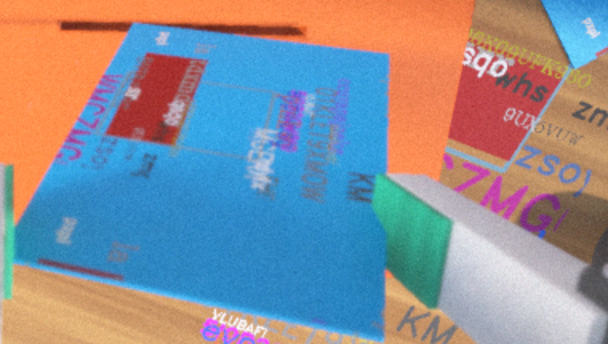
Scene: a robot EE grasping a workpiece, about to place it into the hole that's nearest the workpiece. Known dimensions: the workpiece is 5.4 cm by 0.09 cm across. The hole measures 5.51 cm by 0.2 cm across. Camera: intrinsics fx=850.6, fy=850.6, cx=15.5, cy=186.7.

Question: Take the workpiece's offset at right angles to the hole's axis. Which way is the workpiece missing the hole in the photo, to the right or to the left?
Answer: It's missing it to the right.
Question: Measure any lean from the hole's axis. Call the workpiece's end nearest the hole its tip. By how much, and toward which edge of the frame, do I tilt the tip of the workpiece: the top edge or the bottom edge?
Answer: 13° toward the bottom edge
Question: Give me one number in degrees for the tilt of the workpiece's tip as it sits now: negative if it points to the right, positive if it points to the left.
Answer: -15°
